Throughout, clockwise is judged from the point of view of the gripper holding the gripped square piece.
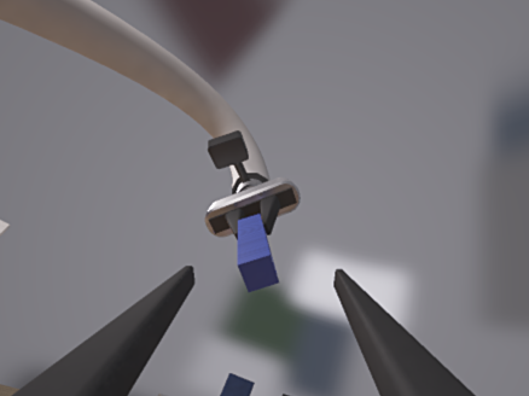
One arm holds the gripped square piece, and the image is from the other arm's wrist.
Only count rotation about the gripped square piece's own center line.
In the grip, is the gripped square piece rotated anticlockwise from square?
yes
